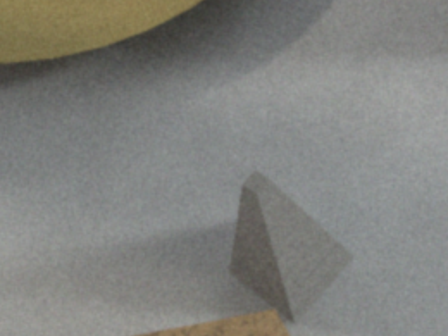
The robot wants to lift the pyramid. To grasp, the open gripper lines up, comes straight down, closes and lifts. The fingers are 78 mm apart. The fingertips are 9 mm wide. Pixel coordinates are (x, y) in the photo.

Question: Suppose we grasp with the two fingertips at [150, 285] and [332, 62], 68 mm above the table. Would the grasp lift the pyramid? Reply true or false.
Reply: false
